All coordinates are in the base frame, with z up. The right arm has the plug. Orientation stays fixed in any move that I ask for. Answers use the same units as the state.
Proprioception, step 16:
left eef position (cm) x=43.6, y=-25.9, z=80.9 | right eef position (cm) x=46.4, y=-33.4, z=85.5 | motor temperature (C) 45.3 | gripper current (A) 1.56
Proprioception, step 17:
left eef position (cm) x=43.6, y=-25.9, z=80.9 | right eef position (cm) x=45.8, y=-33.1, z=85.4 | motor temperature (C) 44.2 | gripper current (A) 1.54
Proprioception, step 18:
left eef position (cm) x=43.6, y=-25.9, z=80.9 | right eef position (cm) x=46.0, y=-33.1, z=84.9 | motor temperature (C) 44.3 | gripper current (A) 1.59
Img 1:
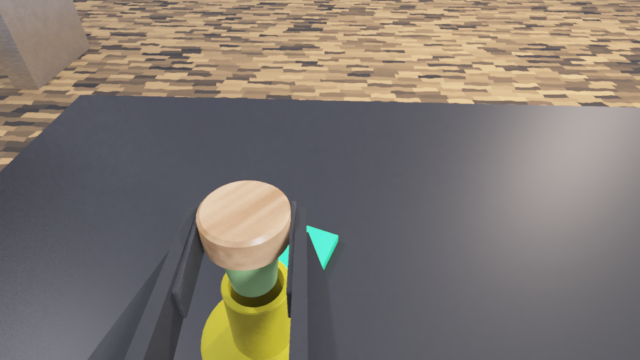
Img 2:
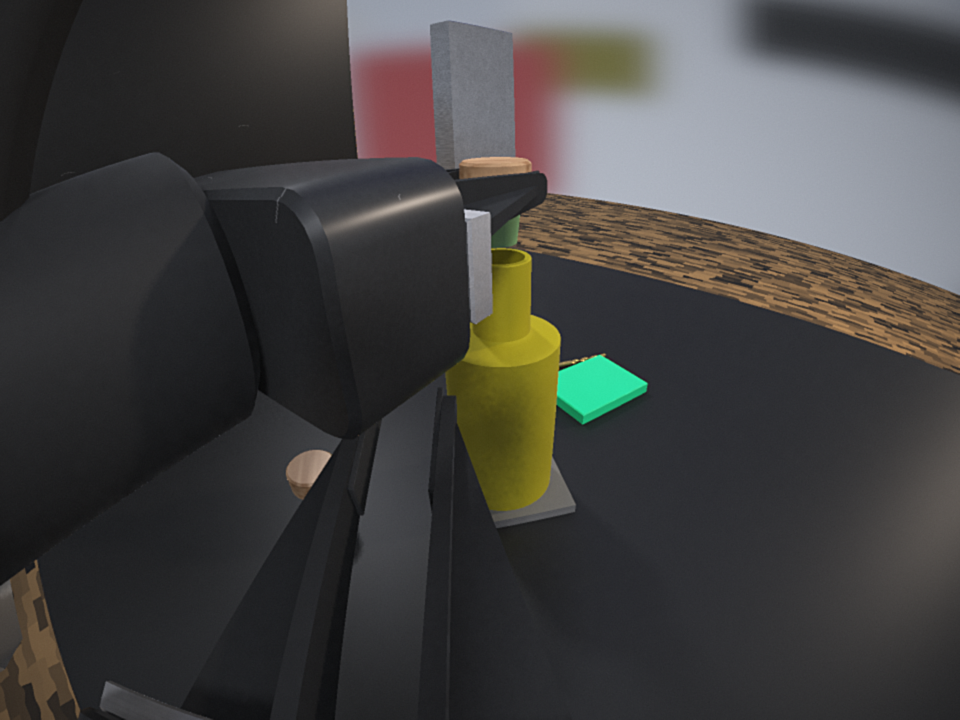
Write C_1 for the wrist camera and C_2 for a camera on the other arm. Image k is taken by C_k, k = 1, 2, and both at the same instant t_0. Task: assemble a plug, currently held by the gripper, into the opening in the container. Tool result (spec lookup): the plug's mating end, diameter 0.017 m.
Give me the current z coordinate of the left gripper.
80.9
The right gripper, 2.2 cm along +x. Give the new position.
x=48.2, y=-33.1, z=84.9
